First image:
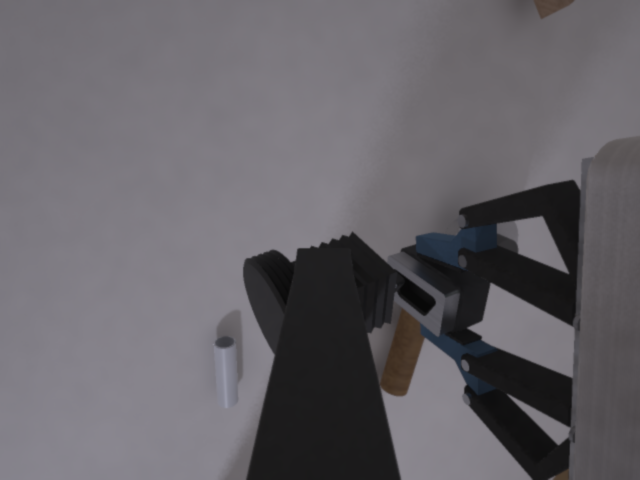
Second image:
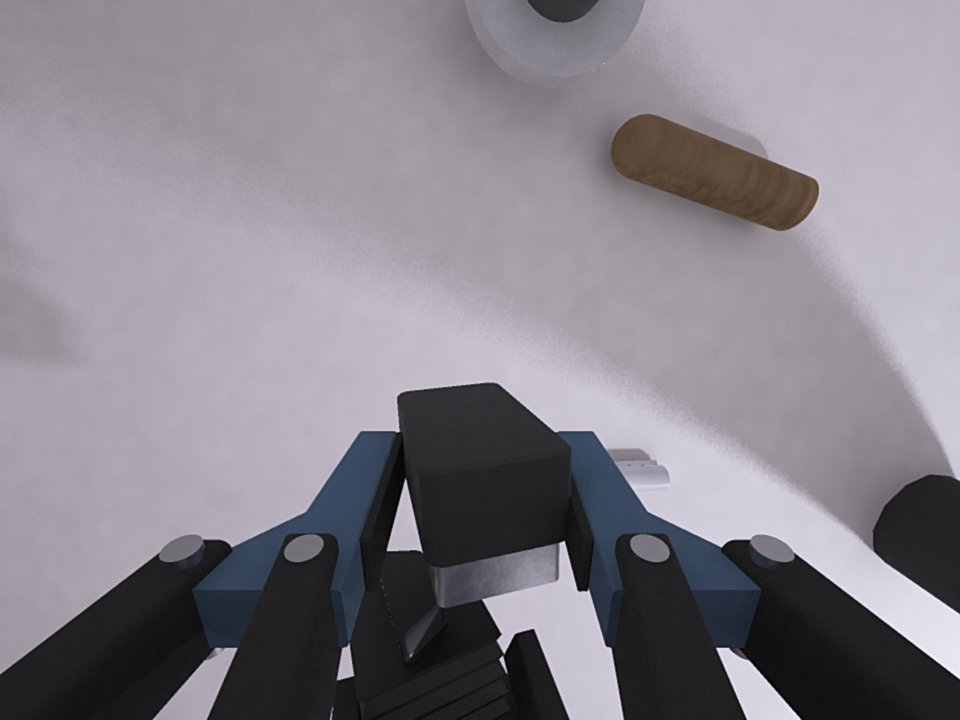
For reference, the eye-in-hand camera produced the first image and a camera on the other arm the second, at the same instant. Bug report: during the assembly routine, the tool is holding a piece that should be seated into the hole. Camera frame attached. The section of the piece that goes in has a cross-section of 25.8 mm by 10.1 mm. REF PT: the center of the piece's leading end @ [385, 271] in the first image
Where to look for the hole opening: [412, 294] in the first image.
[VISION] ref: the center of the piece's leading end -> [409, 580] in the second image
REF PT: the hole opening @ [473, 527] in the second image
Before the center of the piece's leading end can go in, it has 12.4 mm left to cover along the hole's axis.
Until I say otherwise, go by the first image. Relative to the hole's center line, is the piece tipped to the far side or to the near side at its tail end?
far side
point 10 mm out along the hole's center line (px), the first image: [393, 301]
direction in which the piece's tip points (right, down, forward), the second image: [-0.11, -0.96, -0.26]
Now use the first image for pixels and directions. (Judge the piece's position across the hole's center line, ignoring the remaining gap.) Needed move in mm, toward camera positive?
-5.6 mm
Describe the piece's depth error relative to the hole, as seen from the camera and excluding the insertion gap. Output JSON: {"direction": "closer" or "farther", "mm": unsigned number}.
{"direction": "closer", "mm": 5.6}
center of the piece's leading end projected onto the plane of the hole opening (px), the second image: [404, 528]
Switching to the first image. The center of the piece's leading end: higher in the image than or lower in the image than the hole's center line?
higher
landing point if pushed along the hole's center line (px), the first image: [408, 263]
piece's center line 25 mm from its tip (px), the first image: [332, 292]
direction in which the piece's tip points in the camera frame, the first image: [0.87, -0.31, 0.40]
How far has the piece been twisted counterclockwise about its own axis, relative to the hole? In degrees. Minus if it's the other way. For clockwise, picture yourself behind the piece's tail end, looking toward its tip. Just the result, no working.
-7
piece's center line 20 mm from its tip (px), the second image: [422, 655]
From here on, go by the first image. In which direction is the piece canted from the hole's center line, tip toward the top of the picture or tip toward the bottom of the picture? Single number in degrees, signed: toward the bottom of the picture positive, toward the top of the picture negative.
-3
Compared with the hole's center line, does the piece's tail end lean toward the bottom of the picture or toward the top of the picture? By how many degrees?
3° down
